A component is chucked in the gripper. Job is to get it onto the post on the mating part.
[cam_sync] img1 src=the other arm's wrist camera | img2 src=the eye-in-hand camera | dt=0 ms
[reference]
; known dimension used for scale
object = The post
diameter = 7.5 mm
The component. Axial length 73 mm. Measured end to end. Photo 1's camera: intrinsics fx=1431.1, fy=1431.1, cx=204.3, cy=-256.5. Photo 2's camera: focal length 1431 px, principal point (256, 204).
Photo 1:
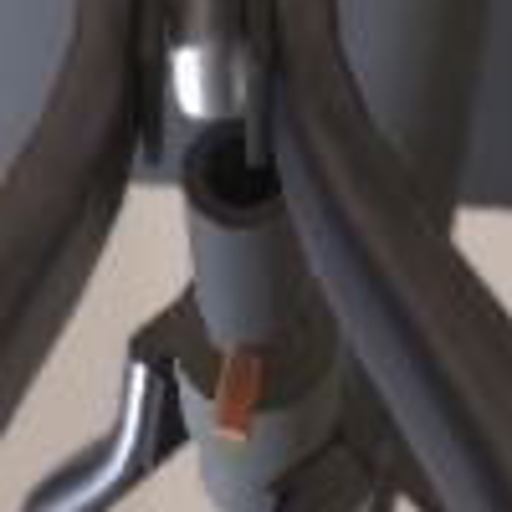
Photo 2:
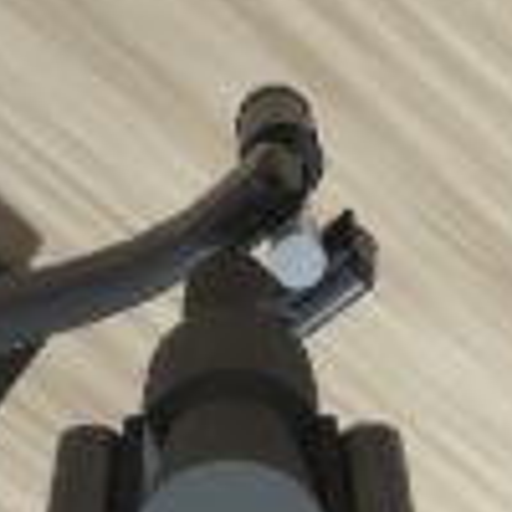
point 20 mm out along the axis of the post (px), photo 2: (305, 308)
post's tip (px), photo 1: (211, 86)
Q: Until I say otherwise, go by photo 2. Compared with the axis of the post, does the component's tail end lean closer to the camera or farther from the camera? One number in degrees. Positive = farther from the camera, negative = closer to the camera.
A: 0
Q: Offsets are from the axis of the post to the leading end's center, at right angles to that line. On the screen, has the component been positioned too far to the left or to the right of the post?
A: It has been positioned too far to the left.
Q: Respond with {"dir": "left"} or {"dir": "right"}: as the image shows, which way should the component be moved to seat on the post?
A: {"dir": "right"}
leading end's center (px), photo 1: (244, 170)
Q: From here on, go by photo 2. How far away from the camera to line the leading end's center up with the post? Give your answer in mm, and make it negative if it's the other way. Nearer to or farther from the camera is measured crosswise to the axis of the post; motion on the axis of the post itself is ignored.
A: -3.7
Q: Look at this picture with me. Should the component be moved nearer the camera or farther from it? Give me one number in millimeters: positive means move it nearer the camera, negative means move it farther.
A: +3.7 mm
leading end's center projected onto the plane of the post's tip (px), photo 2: (229, 293)
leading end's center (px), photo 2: (229, 293)
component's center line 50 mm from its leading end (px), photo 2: (230, 443)
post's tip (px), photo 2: (297, 262)
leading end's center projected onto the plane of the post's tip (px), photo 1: (244, 169)
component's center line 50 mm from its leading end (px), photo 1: (258, 385)
